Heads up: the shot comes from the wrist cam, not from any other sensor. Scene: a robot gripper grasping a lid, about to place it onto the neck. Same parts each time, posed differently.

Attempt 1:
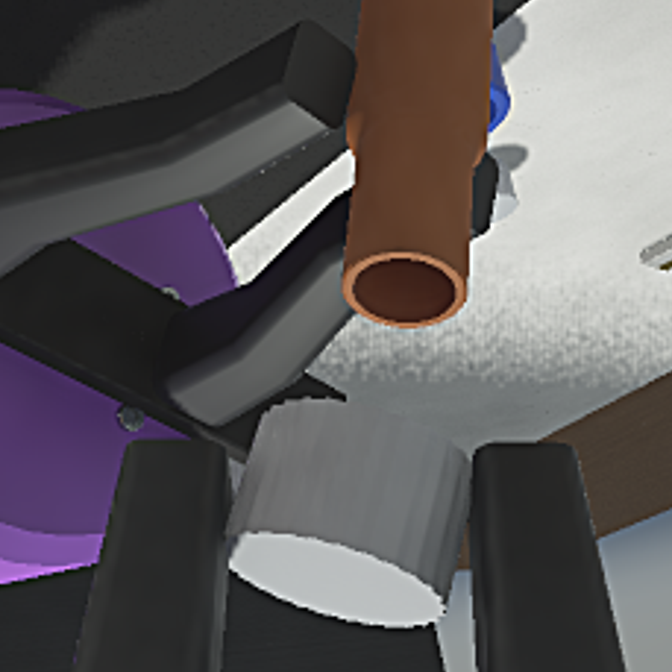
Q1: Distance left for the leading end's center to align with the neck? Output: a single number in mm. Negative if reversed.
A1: -2.2

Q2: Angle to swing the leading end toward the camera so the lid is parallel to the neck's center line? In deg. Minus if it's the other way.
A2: -7

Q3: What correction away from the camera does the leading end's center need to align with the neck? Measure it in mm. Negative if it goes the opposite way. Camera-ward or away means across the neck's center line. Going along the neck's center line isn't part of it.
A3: +5.2

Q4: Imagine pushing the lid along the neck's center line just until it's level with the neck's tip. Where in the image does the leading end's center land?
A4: (385, 258)

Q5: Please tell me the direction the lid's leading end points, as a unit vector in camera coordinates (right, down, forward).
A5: [0.27, -0.86, 0.44]

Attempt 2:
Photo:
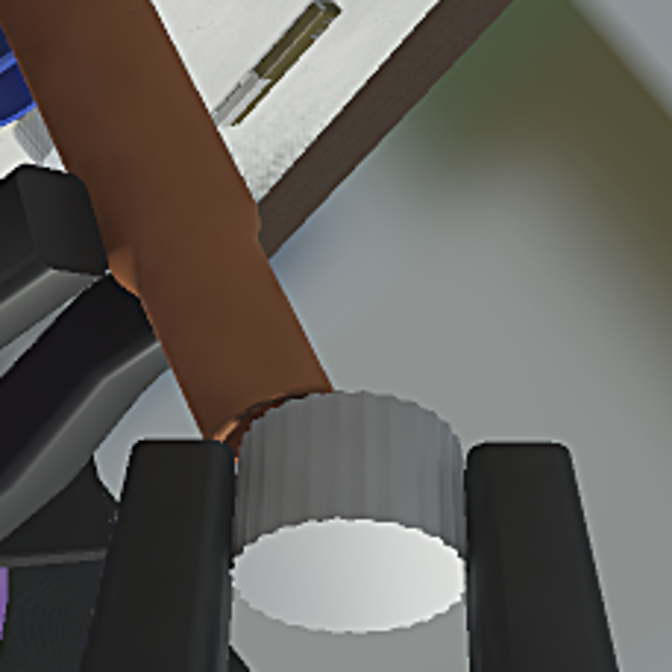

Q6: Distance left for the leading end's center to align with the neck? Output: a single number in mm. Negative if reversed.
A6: +5.1

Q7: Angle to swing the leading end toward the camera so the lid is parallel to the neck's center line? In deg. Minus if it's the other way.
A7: +17

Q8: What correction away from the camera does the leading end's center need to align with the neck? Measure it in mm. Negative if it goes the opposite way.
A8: +2.7

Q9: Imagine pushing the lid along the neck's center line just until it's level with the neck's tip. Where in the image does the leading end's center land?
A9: (318, 393)

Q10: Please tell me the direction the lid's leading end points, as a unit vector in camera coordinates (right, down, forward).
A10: [0.02, -0.79, 0.61]

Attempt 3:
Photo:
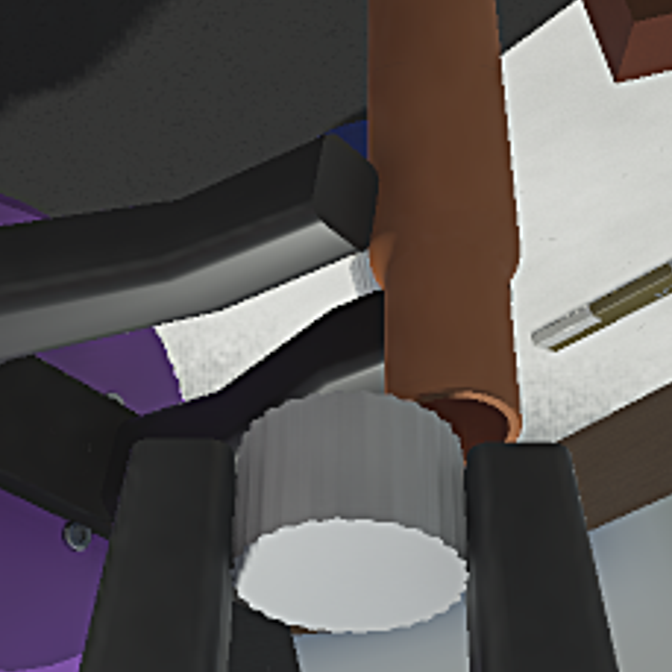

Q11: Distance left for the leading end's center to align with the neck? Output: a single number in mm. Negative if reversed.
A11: -9.7

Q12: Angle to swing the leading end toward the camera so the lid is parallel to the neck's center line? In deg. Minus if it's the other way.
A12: 0

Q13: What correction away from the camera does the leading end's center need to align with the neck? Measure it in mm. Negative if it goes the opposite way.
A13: +5.5

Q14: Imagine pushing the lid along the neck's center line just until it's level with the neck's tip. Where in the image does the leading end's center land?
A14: (351, 399)

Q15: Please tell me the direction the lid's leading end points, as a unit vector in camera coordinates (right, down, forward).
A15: [0.02, -0.79, 0.61]

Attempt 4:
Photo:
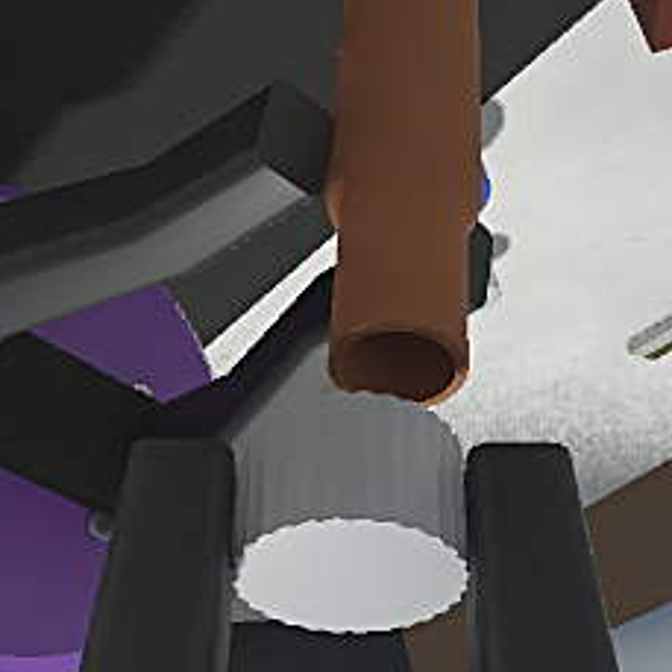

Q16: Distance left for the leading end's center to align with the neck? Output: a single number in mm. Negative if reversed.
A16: -3.9

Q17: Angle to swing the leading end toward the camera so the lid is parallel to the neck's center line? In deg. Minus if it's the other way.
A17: -2

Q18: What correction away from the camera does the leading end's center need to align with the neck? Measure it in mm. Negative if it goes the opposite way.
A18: -2.7

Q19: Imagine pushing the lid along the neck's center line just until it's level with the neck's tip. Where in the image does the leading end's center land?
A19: (355, 385)

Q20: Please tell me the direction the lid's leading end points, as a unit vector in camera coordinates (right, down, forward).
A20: [0.02, -0.79, 0.61]

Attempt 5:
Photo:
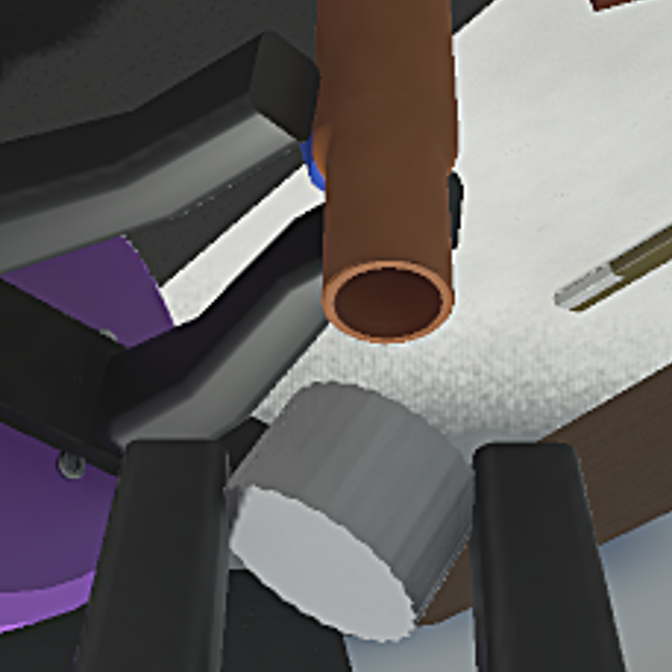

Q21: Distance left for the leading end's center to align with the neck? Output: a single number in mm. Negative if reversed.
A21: -0.6

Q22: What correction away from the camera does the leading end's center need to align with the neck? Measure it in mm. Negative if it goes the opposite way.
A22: +0.1

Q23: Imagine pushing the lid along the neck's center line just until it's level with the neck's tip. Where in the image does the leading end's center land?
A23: (382, 303)

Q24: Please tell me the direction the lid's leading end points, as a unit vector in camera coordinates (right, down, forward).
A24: [0.52, -0.69, 0.51]

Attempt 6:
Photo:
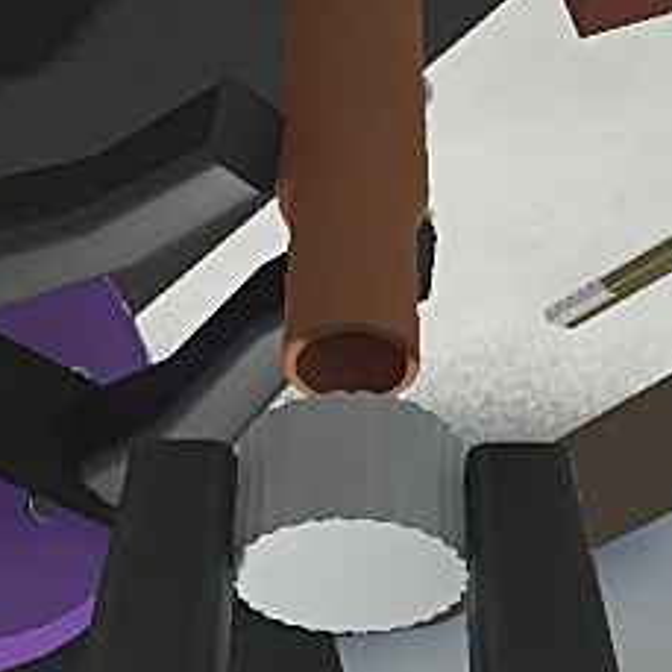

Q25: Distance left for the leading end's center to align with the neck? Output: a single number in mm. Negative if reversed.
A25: 0.0

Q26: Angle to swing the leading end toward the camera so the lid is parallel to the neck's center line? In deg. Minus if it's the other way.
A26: 0

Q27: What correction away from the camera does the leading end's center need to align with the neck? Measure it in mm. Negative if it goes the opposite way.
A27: 0.0

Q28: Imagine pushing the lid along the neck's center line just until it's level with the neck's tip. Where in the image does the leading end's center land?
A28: (351, 367)

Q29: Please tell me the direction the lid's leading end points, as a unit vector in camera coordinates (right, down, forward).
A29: [0.02, -0.79, 0.61]
